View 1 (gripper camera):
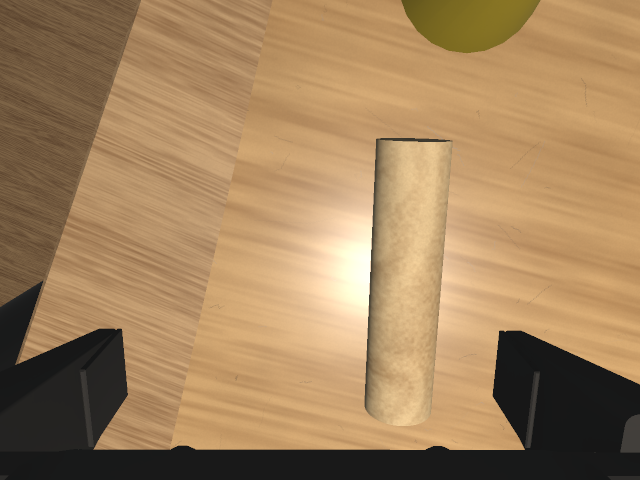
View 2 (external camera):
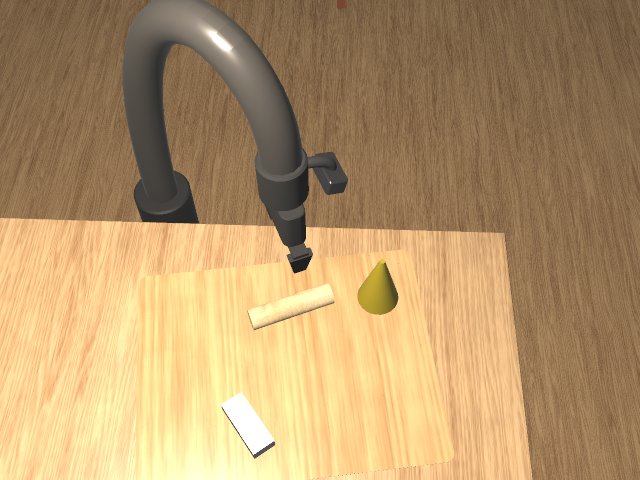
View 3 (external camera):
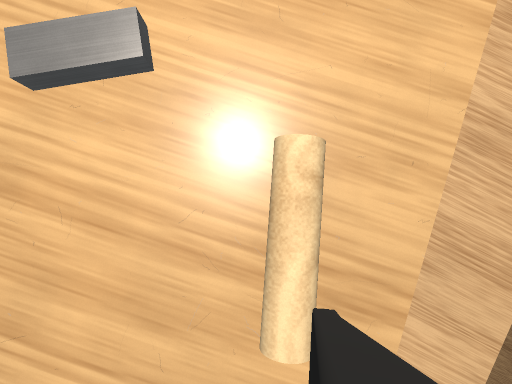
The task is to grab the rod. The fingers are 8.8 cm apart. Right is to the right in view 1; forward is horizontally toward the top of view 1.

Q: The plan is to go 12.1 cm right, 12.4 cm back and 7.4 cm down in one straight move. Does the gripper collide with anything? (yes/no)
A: no
